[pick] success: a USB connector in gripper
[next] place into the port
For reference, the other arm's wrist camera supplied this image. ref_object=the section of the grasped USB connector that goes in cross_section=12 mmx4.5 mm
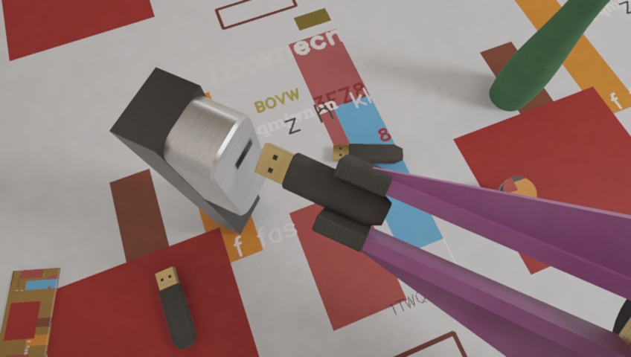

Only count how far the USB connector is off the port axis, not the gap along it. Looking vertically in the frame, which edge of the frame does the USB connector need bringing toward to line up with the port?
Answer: The bottom edge
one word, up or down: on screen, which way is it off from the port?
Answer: up
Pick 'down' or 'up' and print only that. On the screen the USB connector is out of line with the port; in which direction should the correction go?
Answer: down
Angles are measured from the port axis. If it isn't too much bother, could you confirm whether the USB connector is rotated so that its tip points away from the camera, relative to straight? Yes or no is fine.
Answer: No
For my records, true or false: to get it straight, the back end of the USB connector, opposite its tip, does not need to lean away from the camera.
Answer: True
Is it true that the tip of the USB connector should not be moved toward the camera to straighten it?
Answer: Yes
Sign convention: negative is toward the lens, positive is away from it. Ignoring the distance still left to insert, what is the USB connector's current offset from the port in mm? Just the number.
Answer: -5.4
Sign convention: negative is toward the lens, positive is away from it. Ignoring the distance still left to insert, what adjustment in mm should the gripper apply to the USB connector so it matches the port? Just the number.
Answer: 5.4
